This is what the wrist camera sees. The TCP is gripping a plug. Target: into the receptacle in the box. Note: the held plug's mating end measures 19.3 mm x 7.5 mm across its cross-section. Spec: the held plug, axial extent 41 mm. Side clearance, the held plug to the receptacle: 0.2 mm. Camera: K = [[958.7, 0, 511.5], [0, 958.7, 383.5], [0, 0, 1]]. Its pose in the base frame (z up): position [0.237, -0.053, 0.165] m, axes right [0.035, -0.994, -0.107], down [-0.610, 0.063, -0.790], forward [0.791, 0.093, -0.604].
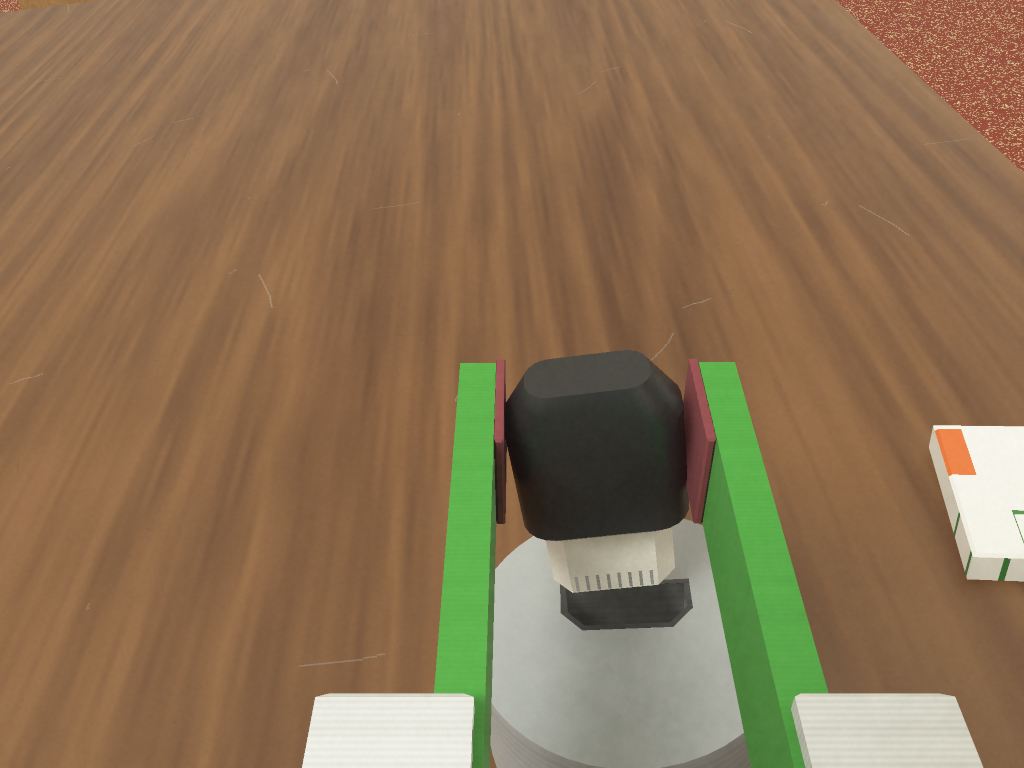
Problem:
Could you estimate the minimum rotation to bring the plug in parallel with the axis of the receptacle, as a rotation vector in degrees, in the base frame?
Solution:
[3, 2, 0]
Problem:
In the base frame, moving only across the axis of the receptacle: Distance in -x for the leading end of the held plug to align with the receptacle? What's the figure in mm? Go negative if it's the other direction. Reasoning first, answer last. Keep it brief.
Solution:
Move right ≈ 1.6 mm, along [-0.01, -1.00, 0.00]
Move away from the camera ≈ -0.6 mm, along [1.00, -0.01, 0.00]
x: 1.6 × -0.01 + -0.6 × 1.0 = -0.6 mm
Final answer: 0.6
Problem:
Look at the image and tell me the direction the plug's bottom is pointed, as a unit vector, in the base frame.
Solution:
[0.03, -0.05, -1.00]
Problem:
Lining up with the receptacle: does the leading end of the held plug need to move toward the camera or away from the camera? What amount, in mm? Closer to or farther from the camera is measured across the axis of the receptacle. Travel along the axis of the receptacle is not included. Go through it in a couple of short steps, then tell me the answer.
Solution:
Bottom at x=613, y=570, receptacle at x=625, y=604
Gap along the axis ≈ 7.6 mm
Pushed straight in, it lands at x=615, y=602
Its miss has a component of 2.9 px away from the camera
Scale that way ≈ 4.84 px/mm
Offset = 2.9 / 4.84 = 0.6 mm
Final answer: 0.6 mm toward
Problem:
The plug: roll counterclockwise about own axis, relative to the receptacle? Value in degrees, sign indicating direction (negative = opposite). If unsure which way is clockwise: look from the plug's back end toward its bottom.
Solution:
1
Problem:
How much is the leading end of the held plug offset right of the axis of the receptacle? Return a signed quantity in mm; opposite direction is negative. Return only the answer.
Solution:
-1.6
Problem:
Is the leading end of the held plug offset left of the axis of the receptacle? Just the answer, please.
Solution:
yes
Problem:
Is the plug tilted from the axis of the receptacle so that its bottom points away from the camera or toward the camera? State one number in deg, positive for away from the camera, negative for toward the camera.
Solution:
2
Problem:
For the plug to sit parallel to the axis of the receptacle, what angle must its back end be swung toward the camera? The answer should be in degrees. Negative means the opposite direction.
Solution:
-2
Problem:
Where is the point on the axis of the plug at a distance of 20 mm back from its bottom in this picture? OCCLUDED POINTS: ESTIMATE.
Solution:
x=601, y=482
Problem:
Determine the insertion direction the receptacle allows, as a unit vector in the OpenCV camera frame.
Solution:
[0.11, 0.79, 0.60]
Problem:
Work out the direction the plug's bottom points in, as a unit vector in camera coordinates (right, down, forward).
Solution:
[0.16, 0.77, 0.62]
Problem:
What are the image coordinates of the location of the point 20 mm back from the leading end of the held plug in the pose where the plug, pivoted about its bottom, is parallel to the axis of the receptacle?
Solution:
x=608, y=479
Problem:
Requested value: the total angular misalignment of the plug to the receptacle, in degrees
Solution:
3
